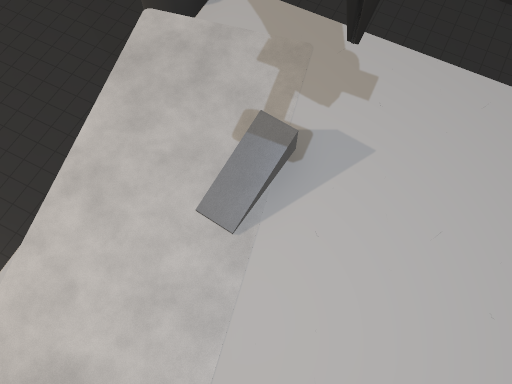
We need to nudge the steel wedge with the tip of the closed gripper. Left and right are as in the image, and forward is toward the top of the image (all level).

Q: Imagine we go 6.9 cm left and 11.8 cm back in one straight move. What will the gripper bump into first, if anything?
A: Nothing
